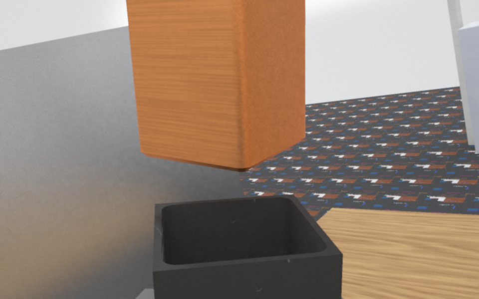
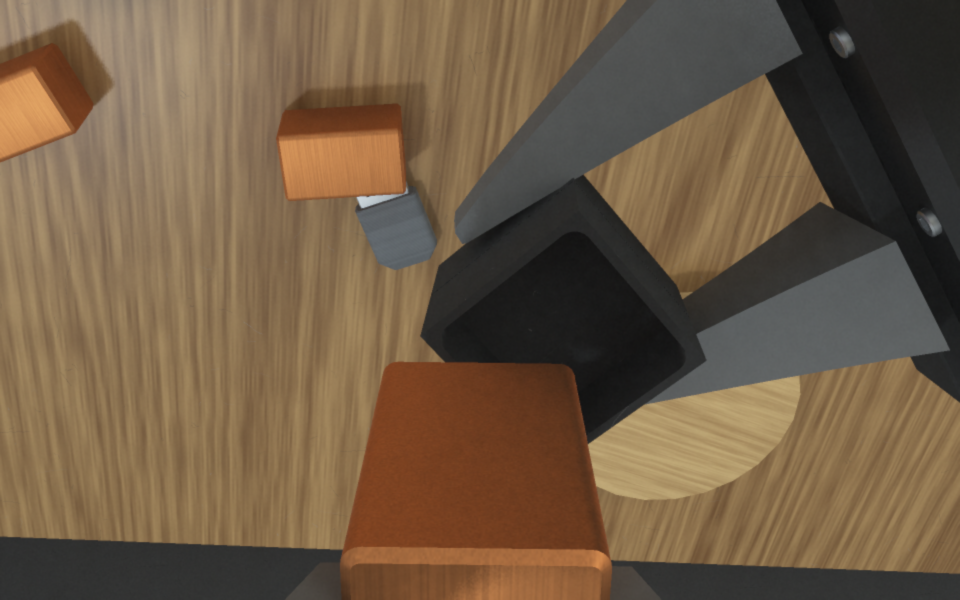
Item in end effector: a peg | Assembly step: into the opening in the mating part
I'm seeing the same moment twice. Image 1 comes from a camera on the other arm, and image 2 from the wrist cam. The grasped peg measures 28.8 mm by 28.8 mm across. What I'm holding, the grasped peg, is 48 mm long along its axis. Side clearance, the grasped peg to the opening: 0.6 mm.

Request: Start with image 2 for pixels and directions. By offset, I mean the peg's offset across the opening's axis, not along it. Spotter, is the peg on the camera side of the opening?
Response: No

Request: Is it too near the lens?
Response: No

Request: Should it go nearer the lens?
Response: Yes

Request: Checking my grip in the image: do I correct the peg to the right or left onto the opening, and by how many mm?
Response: Right, 13.3 mm

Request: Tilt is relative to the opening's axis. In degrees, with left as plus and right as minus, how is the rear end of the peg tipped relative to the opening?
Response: -2°
